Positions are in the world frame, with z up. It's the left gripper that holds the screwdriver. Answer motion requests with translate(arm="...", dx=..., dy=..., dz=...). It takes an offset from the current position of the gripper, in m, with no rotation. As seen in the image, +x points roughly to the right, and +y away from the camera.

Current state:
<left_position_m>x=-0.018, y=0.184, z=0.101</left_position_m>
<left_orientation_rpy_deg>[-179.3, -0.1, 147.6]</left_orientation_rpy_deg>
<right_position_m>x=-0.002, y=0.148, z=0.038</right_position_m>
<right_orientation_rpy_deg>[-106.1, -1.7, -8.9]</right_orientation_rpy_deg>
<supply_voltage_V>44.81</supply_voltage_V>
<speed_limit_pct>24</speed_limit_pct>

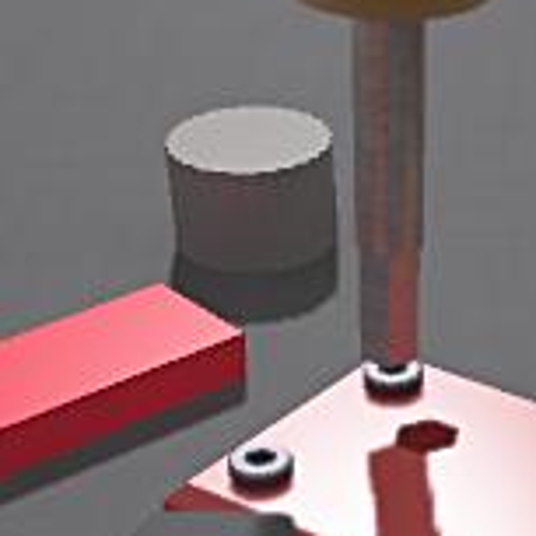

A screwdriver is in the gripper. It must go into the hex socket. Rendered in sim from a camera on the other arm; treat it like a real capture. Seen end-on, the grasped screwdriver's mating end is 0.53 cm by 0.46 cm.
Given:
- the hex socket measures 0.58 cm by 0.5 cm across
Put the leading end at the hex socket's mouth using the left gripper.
translate(arm="left", dx=0.003, dy=-0.004, dz=-0.006)
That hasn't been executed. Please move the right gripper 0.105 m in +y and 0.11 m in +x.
translate(arm="right", dx=0.110, dy=0.105, dz=0.000)
